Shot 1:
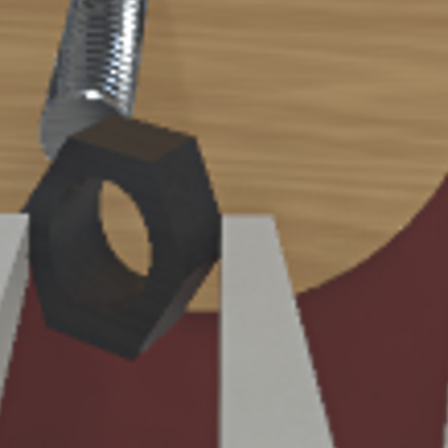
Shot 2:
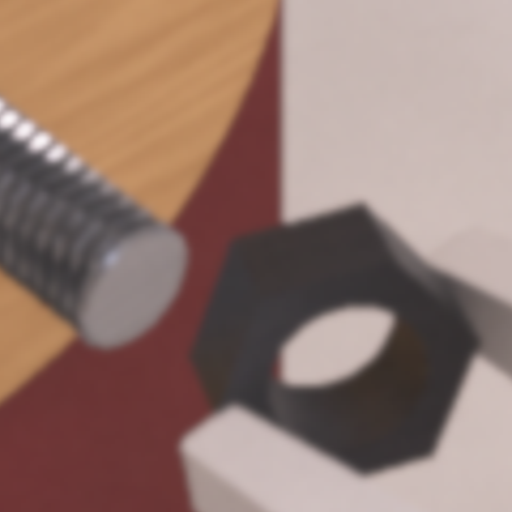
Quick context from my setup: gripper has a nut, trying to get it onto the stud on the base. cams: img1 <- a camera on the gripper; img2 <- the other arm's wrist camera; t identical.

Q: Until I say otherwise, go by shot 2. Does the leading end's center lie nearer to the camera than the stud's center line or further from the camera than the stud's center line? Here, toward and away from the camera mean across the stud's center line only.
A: further
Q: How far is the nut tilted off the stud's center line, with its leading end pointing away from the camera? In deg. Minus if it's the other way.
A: 30
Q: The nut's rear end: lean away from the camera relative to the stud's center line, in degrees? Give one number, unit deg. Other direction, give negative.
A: -30
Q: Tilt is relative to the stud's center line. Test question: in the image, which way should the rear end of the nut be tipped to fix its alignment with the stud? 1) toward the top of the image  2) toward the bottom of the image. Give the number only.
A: 1
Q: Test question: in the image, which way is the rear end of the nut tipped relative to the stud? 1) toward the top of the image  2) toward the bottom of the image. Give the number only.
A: 2
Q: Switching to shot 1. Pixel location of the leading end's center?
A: (147, 212)
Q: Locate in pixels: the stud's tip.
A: (83, 135)
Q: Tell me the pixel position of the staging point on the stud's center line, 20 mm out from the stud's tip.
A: (59, 257)
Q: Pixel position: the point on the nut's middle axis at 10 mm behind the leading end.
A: (99, 244)
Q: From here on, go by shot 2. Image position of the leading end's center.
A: (317, 316)
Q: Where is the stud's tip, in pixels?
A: (135, 289)
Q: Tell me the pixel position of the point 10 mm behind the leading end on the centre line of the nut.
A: (349, 379)
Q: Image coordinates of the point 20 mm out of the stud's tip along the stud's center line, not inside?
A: (304, 422)
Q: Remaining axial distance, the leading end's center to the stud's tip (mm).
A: 12.1 mm
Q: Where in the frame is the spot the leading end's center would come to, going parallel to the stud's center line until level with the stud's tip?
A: (216, 240)
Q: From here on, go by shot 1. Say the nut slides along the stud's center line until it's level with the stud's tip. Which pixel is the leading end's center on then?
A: (154, 142)
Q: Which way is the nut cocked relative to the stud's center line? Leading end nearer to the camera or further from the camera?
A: further
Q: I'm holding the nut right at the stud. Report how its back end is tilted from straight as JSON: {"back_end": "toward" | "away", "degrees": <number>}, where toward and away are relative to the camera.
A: {"back_end": "toward", "degrees": 15}
